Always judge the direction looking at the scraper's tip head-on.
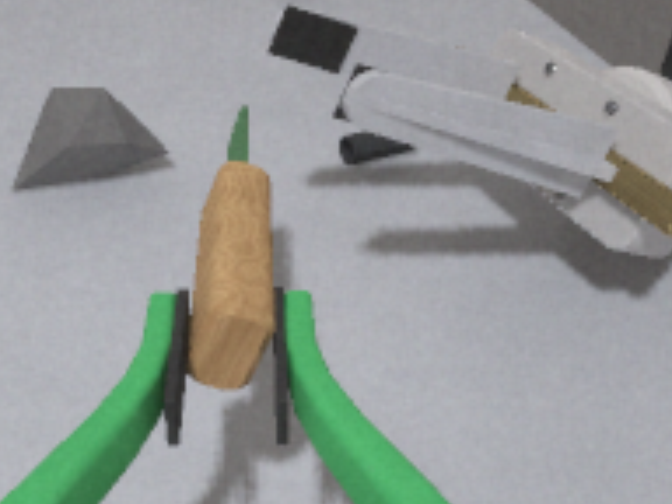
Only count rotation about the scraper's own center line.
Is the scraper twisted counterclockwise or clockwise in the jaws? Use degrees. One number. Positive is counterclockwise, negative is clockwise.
21
